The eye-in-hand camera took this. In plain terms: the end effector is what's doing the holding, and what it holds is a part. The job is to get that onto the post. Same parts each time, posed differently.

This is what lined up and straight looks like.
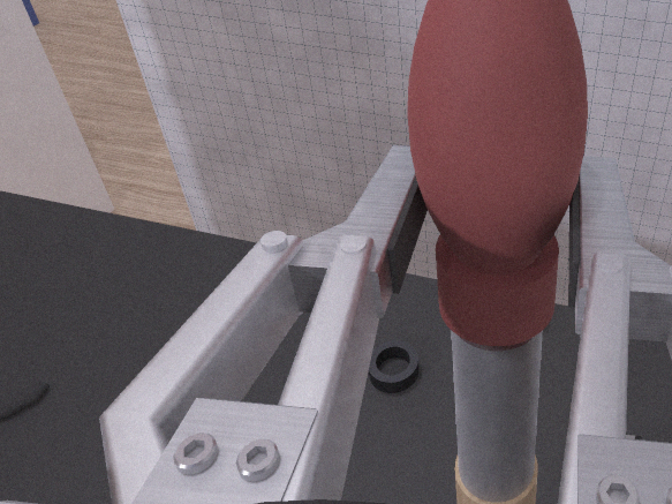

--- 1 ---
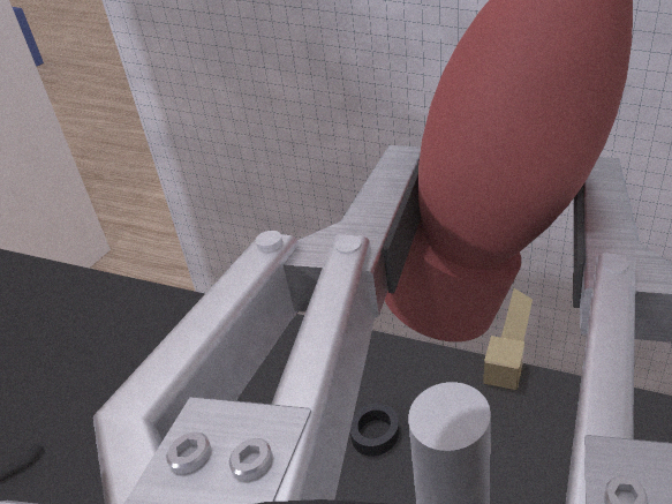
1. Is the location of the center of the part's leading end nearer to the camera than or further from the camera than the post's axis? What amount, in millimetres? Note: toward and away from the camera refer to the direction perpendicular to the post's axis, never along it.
nearer, 4.5 mm
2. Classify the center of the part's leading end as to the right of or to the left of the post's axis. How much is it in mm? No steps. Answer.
left, 1.6 mm
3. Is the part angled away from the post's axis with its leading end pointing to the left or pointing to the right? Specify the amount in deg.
left, 22°
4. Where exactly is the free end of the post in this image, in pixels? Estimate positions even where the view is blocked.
(449, 414)

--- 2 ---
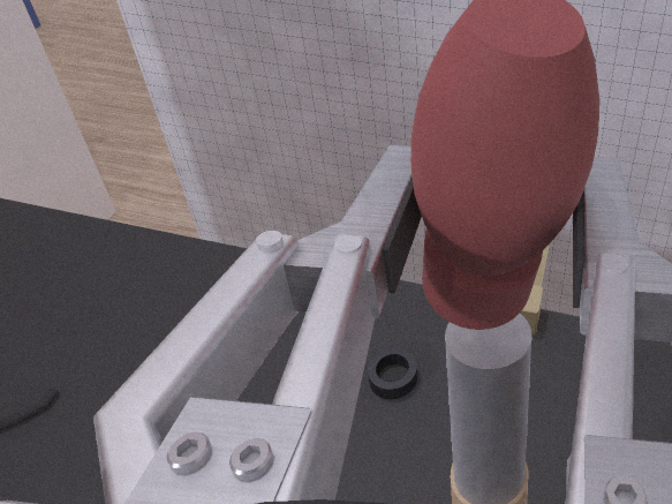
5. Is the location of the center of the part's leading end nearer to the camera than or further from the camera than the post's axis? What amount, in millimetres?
further, 4.5 mm
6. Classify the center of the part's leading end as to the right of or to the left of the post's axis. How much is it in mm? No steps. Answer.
left, 2.9 mm
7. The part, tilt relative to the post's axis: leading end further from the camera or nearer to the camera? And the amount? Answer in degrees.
further, 17°
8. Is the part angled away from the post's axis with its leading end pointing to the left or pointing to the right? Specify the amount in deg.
left, 6°
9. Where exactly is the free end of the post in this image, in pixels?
(488, 334)

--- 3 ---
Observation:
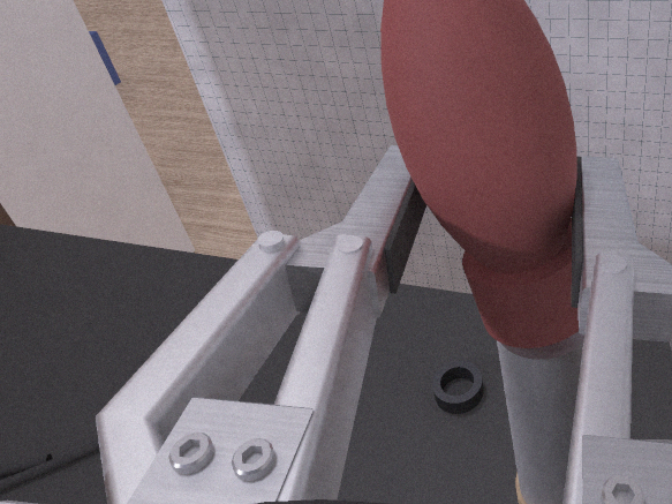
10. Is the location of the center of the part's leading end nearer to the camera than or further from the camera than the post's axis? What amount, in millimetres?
further, 0.1 mm
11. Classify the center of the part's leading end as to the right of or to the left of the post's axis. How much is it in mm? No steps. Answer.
0.0 mm
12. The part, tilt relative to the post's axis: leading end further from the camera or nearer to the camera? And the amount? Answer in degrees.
nearer, 3°
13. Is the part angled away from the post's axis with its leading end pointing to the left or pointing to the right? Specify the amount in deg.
right, 9°
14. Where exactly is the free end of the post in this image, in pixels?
(541, 322)

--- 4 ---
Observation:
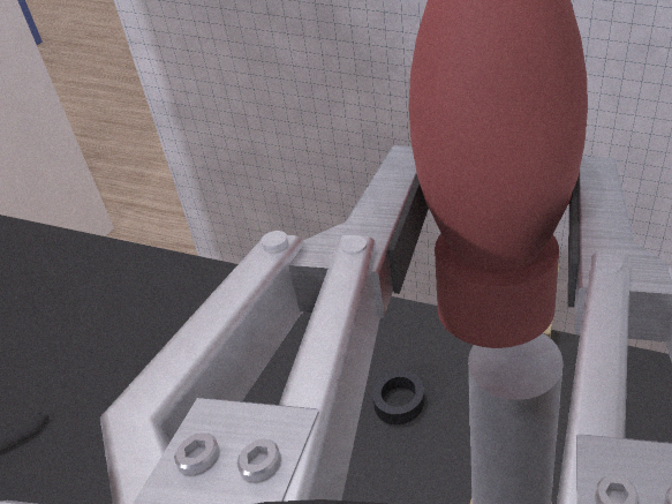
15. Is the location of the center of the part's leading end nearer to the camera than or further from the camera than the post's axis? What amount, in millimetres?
further, 5.8 mm
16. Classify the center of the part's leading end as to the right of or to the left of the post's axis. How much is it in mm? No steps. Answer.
left, 5.1 mm
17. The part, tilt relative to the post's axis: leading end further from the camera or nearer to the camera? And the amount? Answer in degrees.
nearer, 2°
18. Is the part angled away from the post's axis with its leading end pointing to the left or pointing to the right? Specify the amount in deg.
0°
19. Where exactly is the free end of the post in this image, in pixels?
(515, 360)

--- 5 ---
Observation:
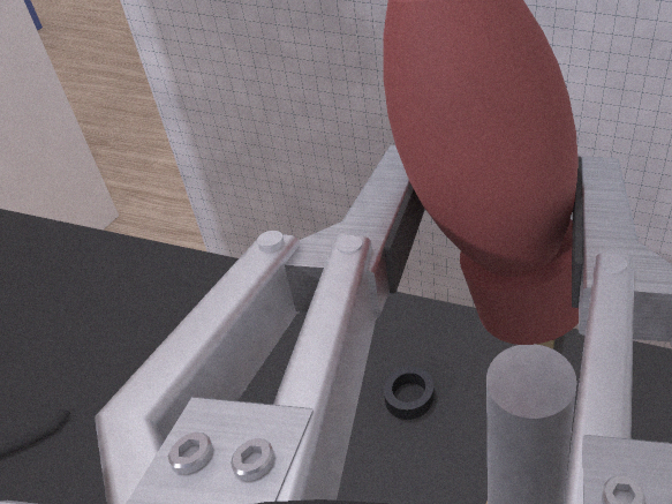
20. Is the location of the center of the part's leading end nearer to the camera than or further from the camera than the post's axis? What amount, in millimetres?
further, 6.7 mm
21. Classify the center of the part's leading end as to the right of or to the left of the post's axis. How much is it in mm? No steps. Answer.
left, 0.3 mm
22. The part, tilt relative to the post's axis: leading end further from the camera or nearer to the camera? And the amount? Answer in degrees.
further, 3°
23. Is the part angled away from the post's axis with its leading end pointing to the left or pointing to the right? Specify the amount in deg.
right, 13°
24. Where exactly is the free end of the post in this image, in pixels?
(531, 378)

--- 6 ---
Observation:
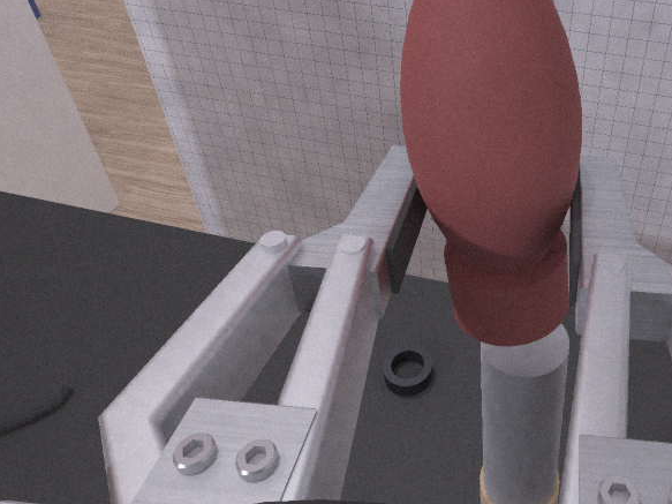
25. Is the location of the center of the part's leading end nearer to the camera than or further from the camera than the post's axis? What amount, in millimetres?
nearer, 1.3 mm
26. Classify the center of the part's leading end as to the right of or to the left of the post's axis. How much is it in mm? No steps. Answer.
left, 4.1 mm
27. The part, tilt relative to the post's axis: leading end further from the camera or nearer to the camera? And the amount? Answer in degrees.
nearer, 1°
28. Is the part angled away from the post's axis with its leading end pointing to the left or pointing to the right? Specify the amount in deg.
right, 5°
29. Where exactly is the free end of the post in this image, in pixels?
(524, 340)

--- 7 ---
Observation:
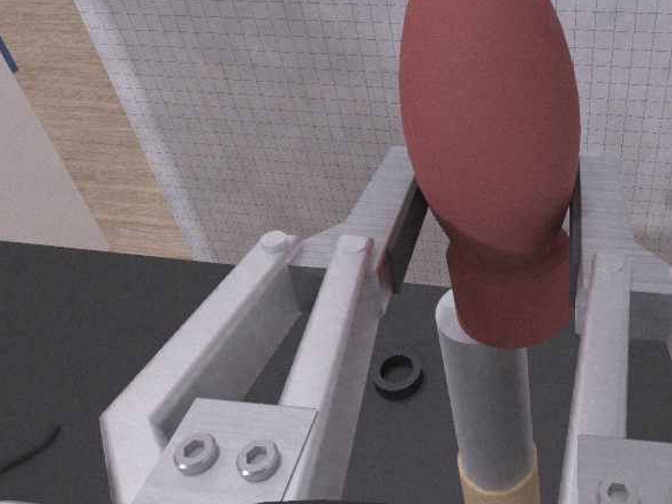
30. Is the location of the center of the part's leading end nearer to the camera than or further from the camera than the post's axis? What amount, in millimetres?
nearer, 9.6 mm
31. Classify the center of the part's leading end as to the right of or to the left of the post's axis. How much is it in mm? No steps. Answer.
right, 9.4 mm
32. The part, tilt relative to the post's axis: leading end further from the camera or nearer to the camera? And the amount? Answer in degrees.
nearer, 5°
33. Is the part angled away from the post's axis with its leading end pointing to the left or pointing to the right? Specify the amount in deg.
right, 2°
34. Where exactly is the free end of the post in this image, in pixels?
(479, 309)
